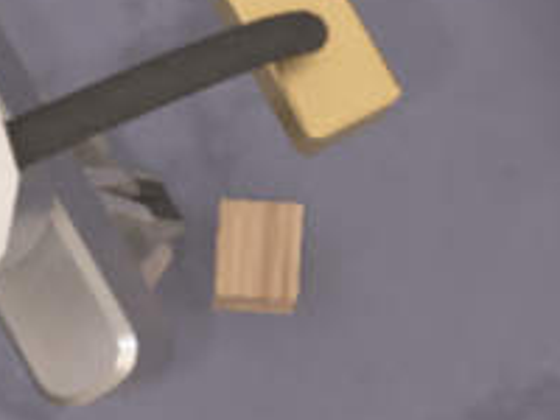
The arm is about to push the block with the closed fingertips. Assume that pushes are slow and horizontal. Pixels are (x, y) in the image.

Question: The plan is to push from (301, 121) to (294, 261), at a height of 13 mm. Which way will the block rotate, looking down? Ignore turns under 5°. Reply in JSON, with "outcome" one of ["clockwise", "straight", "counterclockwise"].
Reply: {"outcome": "clockwise"}
